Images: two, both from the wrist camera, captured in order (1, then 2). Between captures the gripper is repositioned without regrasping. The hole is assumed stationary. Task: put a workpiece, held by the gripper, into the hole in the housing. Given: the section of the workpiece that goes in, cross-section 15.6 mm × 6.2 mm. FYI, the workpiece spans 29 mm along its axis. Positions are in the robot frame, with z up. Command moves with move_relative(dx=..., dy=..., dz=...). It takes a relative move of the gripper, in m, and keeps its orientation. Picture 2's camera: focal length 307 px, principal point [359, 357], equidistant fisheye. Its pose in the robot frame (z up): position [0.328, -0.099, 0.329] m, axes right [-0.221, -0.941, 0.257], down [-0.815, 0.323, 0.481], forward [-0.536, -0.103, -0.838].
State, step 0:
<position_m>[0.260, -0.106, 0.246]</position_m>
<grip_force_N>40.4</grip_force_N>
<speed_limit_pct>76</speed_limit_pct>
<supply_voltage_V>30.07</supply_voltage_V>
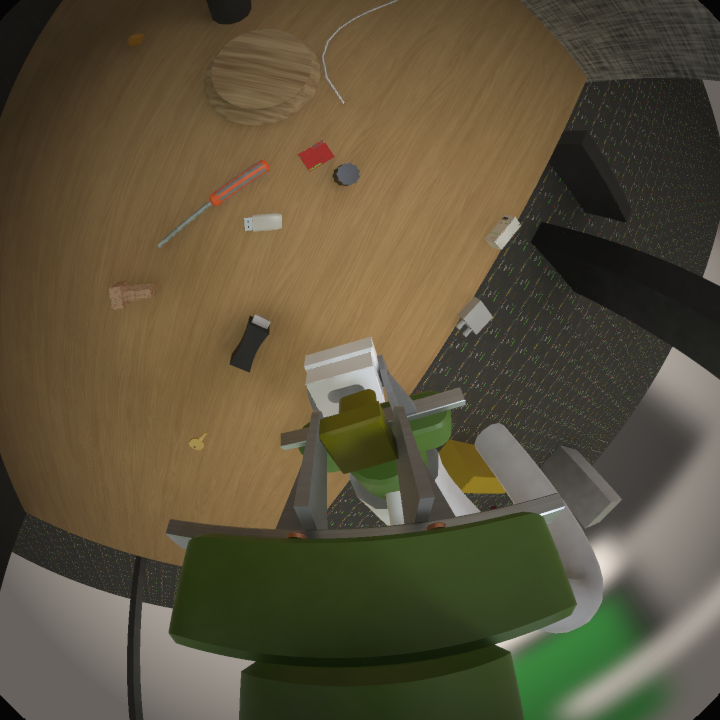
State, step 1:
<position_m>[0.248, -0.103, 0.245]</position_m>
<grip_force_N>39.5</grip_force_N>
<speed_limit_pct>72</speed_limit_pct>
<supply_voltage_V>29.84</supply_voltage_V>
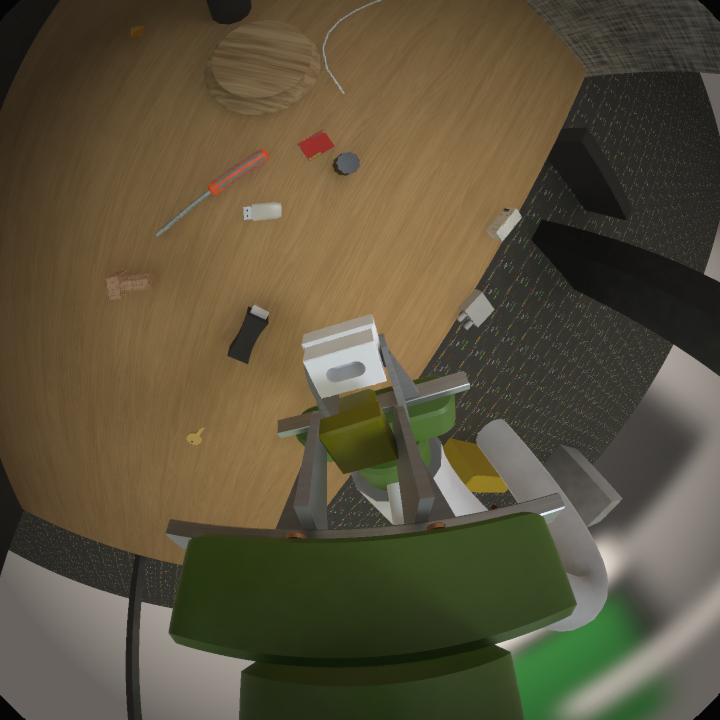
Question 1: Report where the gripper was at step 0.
[0.260, -0.106, 0.246]

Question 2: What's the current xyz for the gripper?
[0.248, -0.103, 0.245]
